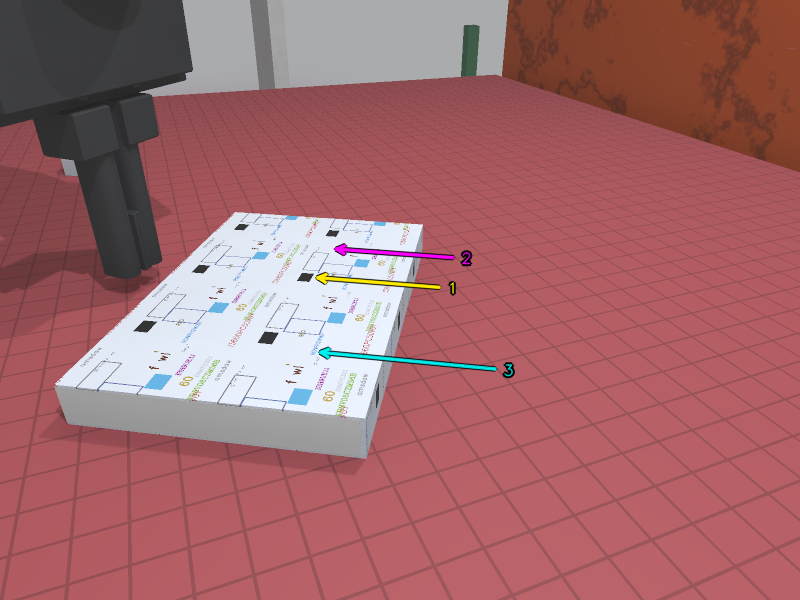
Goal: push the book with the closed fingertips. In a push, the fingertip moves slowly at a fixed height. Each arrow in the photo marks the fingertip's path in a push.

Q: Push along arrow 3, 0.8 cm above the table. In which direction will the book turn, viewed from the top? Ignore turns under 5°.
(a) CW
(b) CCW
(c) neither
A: a

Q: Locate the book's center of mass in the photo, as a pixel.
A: (283, 302)
